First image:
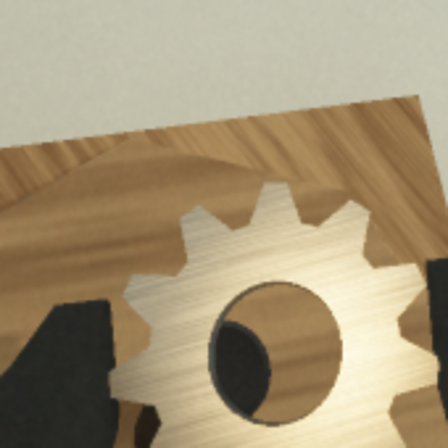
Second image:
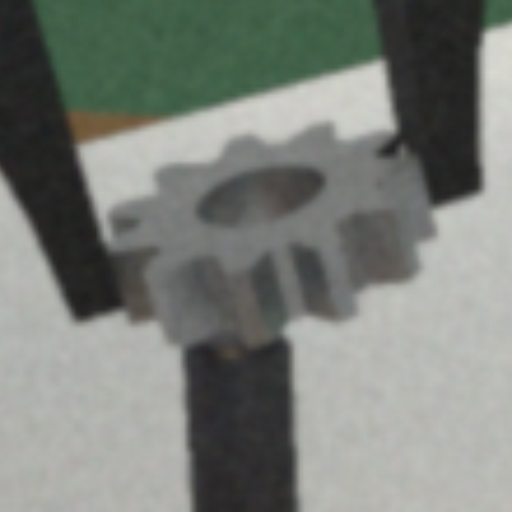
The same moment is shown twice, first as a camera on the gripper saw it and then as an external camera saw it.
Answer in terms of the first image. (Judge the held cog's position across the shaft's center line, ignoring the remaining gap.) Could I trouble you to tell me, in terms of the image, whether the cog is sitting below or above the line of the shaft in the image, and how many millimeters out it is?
Above, 0.7 mm
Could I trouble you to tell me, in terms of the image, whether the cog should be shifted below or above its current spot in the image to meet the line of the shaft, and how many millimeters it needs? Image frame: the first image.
Below, 0.7 mm
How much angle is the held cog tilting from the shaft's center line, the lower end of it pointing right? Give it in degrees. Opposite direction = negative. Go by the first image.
12
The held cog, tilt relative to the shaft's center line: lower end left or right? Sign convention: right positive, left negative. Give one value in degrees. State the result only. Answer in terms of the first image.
12
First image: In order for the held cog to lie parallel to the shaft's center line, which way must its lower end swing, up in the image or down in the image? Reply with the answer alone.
down
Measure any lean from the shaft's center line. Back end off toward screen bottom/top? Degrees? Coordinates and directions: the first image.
Toward screen bottom, 13°
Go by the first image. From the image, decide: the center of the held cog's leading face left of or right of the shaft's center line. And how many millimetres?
right, 5.3 mm
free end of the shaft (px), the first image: [221, 370]
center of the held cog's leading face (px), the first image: [278, 352]
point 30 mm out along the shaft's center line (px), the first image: [270, 301]
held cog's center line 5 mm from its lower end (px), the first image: [276, 352]
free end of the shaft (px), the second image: [236, 335]
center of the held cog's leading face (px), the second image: [281, 266]
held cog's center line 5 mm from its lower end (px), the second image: [269, 227]
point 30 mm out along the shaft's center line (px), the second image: [222, 67]
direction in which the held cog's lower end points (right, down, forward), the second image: [0.18, 0.85, 0.50]
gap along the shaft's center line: 7.4 mm
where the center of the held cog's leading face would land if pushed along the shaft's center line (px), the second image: [284, 331]
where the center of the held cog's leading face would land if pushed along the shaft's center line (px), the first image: [266, 367]
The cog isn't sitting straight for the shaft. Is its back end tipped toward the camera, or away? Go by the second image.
Toward
